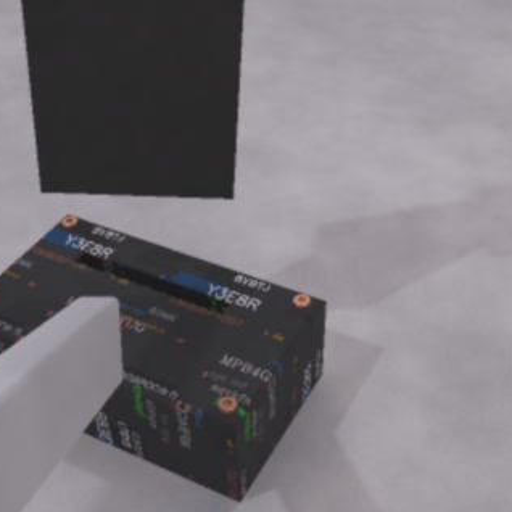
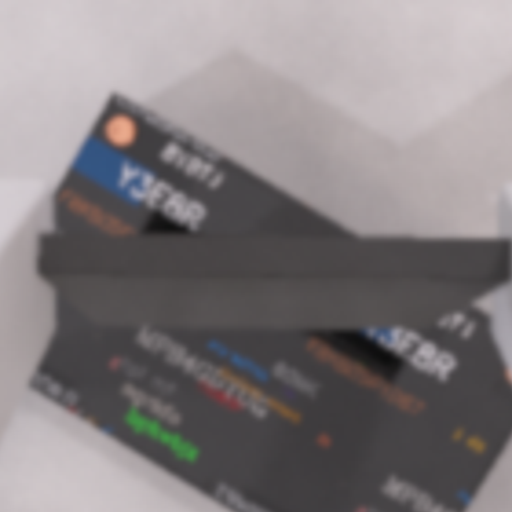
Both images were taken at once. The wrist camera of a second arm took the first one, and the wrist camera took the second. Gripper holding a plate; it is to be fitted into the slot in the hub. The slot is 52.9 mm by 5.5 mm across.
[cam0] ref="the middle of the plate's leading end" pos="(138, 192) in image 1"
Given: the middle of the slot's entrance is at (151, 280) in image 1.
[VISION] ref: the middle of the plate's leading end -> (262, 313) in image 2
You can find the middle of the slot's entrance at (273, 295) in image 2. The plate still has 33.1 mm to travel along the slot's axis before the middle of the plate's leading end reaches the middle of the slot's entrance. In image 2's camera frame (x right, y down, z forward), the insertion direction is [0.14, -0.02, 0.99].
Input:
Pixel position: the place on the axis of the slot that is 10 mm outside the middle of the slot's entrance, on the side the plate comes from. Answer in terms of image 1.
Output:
(147, 254)
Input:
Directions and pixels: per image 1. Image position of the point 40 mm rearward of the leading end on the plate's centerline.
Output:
(135, 44)
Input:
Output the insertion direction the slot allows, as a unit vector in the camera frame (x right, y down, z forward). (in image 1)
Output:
[0.02, 0.70, 0.71]
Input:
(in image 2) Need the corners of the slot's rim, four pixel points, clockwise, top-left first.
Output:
(156, 207), (406, 357), (390, 383), (141, 233)
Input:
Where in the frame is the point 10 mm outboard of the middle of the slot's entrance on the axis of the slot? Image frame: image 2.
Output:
(269, 298)
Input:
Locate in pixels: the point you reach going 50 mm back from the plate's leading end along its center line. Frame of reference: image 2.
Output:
(270, 280)
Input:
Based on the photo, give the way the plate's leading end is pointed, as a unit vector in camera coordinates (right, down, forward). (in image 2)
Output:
[0.05, 0.12, 0.99]
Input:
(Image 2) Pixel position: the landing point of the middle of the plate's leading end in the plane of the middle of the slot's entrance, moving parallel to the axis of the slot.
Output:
(275, 302)
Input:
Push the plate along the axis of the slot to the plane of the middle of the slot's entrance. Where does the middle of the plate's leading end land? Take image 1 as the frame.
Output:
(151, 283)
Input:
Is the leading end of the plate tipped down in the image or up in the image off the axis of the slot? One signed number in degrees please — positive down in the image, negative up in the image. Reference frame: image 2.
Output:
+8
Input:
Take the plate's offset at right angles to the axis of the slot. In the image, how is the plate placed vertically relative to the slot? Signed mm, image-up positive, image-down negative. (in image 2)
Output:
-1 mm
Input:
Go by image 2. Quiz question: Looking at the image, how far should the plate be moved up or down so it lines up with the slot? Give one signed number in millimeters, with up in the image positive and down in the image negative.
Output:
+1 mm
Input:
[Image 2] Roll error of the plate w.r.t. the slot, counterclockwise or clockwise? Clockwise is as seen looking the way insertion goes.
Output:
Counterclockwise
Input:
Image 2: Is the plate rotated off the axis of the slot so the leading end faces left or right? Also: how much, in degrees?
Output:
Left, 5°
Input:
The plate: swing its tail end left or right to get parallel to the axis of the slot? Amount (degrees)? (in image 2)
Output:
Left, 5°
